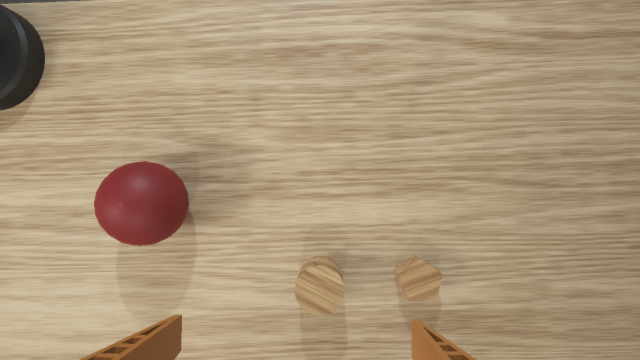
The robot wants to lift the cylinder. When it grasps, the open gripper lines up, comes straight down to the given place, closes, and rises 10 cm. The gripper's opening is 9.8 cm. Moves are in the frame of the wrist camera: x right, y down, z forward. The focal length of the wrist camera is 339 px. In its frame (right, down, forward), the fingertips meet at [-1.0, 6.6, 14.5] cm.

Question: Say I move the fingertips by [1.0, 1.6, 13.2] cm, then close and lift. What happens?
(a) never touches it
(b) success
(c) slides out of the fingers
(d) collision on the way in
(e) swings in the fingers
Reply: b
